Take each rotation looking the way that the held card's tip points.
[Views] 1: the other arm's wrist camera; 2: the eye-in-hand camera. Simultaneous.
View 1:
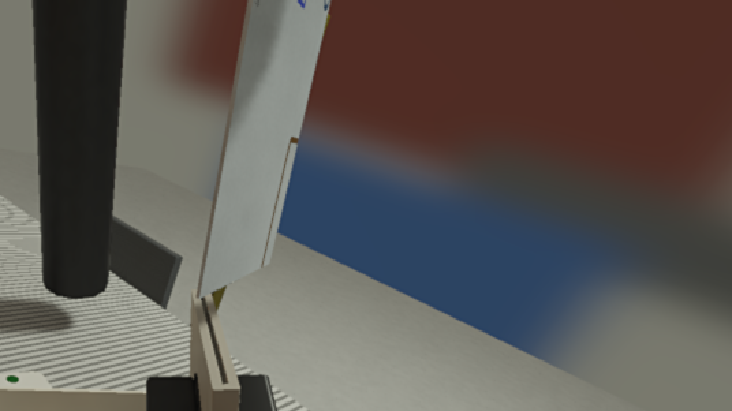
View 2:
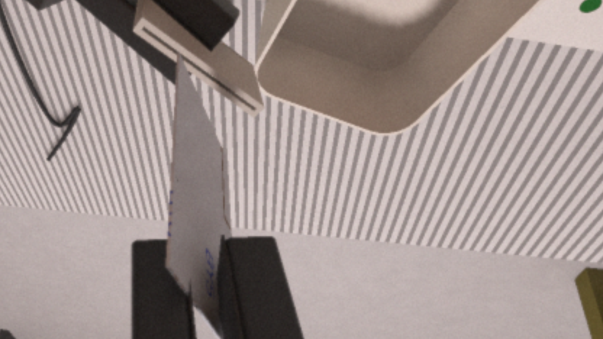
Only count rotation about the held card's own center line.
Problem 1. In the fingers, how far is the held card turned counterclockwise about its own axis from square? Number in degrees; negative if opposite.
23
